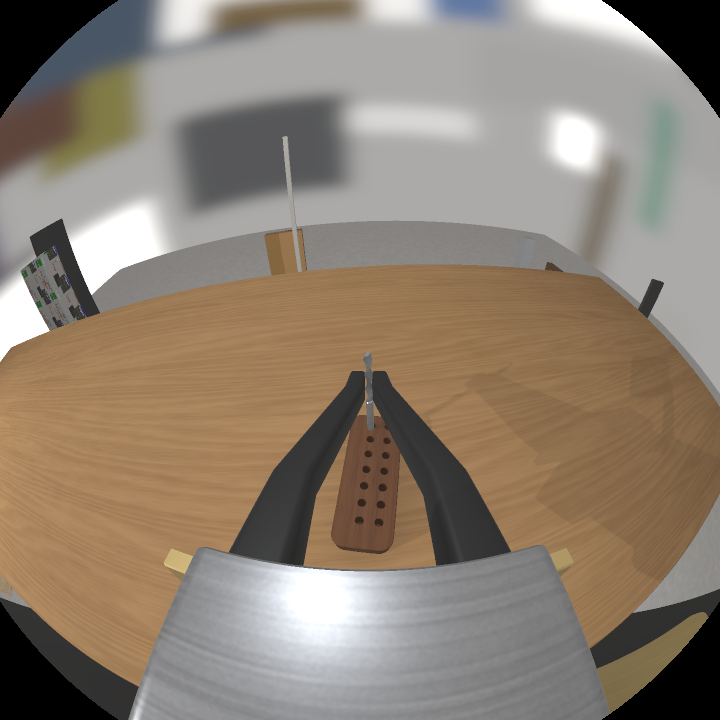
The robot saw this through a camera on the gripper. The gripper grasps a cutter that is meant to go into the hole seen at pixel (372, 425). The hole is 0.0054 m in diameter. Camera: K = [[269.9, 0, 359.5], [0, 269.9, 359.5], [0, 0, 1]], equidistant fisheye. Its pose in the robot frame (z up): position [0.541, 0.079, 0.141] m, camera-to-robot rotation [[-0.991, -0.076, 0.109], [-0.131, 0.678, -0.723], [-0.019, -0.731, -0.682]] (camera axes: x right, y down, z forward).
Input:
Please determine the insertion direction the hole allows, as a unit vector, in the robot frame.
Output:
[0.00, 0.00, -1.00]
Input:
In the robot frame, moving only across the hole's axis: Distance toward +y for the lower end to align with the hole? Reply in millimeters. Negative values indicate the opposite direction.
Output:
-4.3
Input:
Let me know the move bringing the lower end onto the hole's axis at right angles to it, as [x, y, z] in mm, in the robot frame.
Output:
[-0.6, -4.3, 0.0]
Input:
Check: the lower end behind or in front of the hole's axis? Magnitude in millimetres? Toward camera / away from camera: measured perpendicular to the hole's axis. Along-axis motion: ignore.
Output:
In front, 4.2 mm
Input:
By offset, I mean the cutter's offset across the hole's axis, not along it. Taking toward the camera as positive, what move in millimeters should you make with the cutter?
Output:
-4.2 mm
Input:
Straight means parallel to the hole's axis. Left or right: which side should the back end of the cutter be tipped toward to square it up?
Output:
Right
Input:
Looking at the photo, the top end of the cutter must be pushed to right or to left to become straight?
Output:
right
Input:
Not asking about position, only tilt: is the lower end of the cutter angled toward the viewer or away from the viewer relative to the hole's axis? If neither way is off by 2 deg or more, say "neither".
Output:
neither
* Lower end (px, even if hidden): (370, 427)
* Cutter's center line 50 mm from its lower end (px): (368, 379)
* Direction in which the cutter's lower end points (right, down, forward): [0.06, 0.74, 0.67]
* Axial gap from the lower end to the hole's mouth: 3.2 mm
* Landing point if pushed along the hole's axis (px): (370, 430)
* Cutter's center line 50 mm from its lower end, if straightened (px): (371, 379)
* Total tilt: 2 deg
